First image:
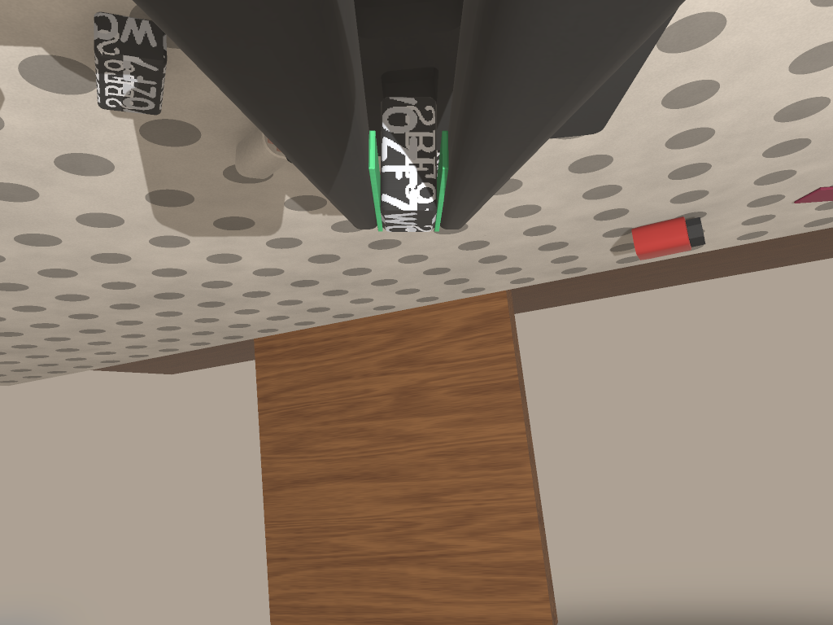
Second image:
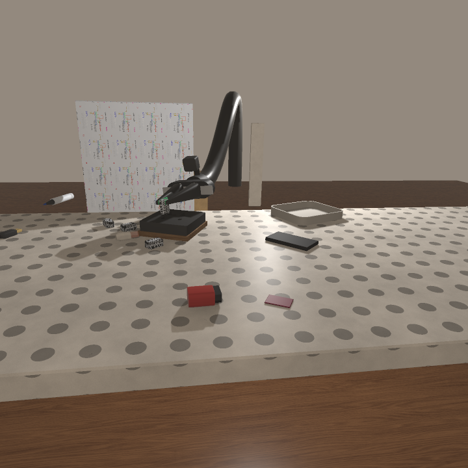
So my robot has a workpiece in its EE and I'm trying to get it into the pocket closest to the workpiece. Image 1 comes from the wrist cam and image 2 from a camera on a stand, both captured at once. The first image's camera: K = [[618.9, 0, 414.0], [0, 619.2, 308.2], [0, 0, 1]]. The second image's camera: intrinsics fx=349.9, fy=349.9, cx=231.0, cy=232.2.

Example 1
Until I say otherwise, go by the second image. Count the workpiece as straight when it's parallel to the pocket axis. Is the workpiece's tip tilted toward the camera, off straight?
Yes.

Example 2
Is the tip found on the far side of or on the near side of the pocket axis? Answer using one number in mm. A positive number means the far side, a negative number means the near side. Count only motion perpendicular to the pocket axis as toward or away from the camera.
+3.0

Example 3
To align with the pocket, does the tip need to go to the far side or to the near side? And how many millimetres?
near side, 3.0 mm

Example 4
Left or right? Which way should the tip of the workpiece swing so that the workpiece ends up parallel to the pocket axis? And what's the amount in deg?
left, 5°

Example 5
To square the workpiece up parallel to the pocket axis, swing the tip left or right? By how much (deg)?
left, 5°

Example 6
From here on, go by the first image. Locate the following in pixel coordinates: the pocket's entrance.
(410, 89)

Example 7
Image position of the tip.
(408, 113)

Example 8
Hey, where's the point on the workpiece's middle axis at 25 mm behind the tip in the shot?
(408, 210)

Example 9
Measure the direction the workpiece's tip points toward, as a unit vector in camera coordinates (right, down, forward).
[0.00, -0.98, 0.19]

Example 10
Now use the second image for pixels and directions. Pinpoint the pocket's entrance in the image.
(165, 217)

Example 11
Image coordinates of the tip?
(165, 213)

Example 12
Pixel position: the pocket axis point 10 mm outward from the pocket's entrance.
(165, 212)

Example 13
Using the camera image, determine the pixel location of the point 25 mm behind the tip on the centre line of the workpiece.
(163, 201)

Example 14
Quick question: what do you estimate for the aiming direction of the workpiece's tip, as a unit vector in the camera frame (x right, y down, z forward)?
[0.08, 0.96, 0.28]

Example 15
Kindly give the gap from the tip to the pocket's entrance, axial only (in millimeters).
7.9 mm

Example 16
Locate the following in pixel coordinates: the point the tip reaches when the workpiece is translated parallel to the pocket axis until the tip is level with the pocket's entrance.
(165, 217)

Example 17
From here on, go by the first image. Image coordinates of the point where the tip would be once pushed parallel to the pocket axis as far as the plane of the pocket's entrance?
(405, 84)

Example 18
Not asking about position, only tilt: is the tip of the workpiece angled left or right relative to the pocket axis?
right

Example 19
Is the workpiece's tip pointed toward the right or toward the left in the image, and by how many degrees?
Toward the right, 6°
